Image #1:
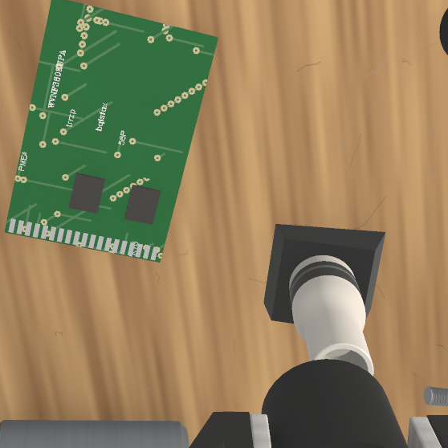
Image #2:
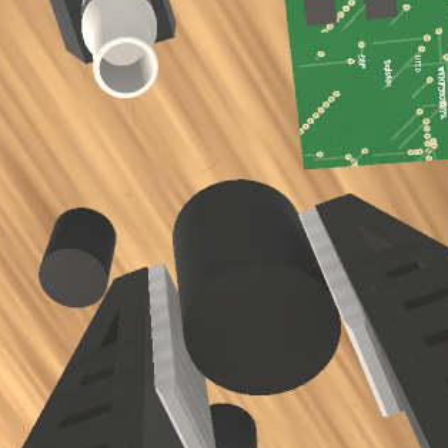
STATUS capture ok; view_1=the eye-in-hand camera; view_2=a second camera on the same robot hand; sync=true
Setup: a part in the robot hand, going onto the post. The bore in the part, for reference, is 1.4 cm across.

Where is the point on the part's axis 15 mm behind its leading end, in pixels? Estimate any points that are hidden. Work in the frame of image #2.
(256, 309)
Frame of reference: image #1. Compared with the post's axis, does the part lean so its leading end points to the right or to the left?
left
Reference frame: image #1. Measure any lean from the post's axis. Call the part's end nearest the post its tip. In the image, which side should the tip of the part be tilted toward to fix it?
Right
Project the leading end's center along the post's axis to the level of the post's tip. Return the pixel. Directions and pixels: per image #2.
(196, 121)
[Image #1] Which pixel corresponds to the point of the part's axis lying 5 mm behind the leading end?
(330, 437)
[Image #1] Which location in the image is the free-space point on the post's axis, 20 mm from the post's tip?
(356, 433)
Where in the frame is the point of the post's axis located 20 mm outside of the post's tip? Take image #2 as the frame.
(133, 111)
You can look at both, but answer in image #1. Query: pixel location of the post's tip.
(342, 371)
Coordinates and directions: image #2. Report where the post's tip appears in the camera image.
(126, 68)
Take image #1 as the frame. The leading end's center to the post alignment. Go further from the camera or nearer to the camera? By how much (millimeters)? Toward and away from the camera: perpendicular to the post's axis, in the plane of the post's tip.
further, 16.7 mm
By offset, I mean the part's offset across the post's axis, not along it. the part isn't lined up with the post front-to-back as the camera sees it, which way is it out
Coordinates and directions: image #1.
forward, toward the camera
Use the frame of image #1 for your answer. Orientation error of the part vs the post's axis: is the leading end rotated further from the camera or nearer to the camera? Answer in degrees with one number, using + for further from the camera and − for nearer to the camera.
-1
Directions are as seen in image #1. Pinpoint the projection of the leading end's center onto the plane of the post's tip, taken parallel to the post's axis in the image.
(304, 298)
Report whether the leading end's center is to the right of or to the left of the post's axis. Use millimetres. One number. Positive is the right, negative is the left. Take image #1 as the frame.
-4.2
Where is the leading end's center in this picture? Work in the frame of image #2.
(237, 236)
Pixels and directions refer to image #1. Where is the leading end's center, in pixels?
(325, 415)
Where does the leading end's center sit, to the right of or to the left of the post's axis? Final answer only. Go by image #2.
right
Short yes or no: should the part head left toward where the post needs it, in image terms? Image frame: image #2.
Yes
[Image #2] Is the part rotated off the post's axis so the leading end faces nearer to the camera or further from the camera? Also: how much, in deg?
0°
